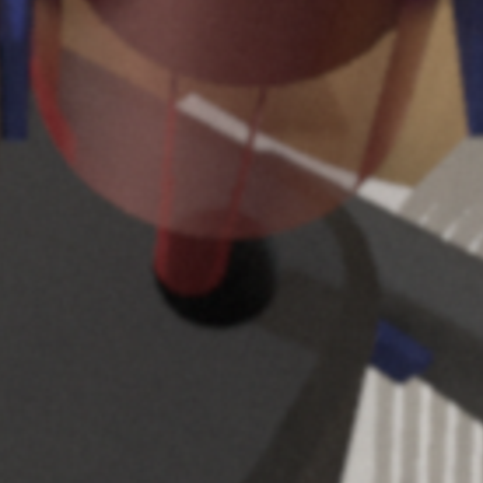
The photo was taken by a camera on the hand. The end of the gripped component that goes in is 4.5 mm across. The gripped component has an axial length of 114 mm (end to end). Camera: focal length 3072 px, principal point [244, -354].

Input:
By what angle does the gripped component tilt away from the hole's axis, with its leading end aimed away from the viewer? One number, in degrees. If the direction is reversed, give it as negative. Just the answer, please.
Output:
0.0
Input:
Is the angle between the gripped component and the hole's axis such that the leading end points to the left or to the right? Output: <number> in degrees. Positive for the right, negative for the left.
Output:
-1.9
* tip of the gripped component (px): [190, 260]
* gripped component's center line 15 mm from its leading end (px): [209, 142]
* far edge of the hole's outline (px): [222, 207]
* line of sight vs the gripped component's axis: 21.9 degrees
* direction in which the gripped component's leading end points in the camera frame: [-0.08, 0.54, 0.84]
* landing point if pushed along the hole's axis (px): [189, 262]
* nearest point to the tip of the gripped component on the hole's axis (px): [217, 266]
